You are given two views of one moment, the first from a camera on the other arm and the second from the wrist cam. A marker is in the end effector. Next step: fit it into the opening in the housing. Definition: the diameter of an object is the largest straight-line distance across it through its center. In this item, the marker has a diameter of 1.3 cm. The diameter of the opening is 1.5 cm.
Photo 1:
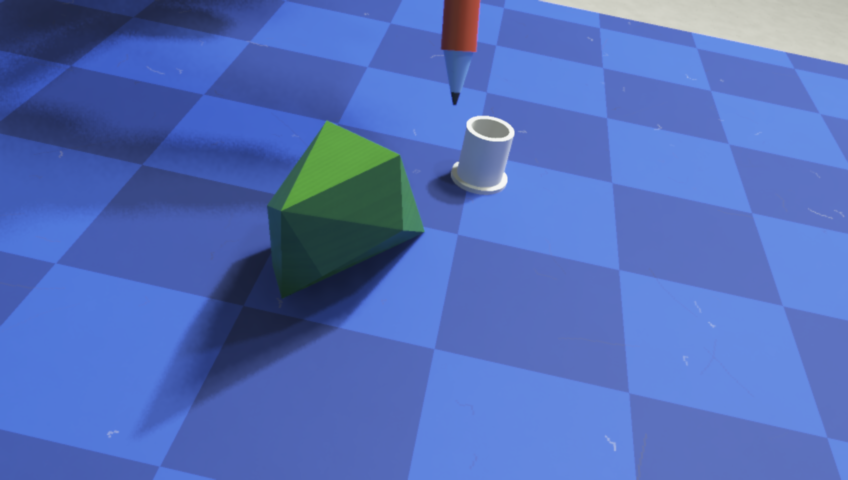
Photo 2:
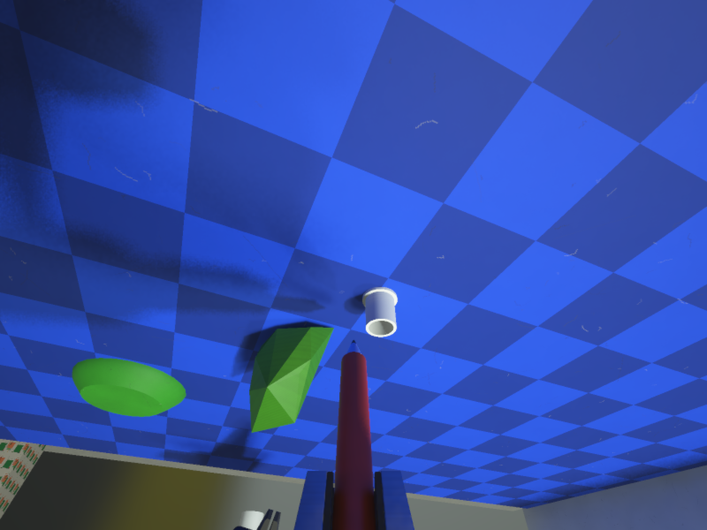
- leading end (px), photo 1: [454, 105]
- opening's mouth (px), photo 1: [490, 128]
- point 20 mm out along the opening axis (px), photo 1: [501, 80]
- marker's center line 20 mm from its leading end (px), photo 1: [458, 49]
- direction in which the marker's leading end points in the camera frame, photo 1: [-0.06, 0.97, 0.25]
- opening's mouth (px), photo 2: [381, 328]
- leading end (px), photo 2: [353, 340]
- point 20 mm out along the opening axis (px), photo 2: [382, 358]
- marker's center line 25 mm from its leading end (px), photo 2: [353, 368]
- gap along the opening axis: 9.3 mm
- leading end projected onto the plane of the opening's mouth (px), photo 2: [354, 327]
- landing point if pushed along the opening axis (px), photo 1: [450, 127]
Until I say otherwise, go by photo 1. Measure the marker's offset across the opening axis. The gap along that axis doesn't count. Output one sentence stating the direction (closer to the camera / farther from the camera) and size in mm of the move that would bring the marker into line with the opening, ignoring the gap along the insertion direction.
Move it 6.0 mm farther from the camera.
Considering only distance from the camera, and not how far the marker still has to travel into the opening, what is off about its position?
It is too close to the camera
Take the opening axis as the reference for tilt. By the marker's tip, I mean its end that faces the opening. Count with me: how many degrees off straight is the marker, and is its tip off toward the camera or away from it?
22 degrees, toward the camera.
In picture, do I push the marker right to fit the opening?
Yes
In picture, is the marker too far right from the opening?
No
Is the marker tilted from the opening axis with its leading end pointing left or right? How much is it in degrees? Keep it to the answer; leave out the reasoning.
8° right
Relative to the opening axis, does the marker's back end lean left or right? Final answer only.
left
